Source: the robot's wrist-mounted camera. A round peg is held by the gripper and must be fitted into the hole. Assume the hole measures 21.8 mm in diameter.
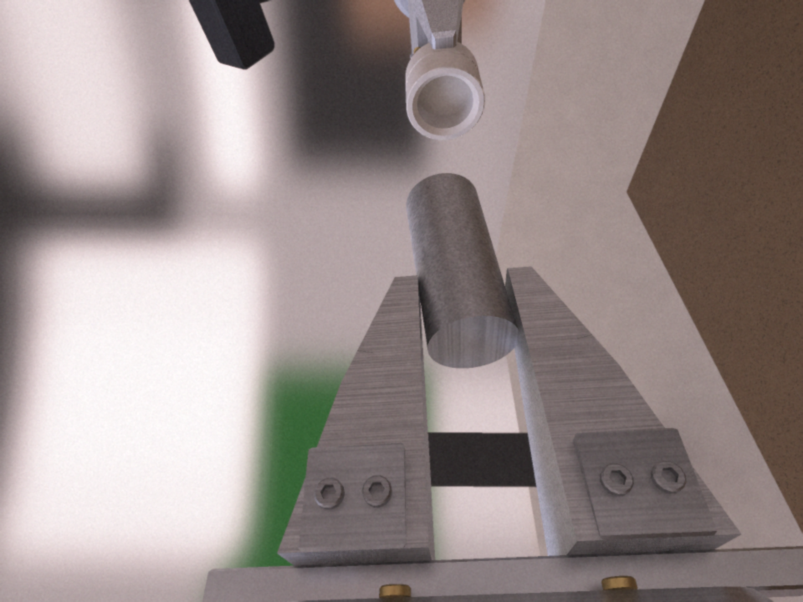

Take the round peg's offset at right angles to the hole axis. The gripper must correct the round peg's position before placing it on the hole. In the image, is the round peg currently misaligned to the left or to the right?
To the left
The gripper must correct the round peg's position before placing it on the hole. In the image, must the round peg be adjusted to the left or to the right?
To the right
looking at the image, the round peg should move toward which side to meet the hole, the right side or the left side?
the right side
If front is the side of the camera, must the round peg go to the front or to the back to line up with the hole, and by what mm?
To the back, 5 mm.
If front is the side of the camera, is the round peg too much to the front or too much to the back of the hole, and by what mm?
Too much to the front, 5 mm.
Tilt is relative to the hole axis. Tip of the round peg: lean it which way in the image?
Right
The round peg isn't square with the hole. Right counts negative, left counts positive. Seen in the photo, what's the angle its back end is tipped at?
-5°
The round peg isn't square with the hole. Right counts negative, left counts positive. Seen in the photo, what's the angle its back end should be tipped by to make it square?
5°
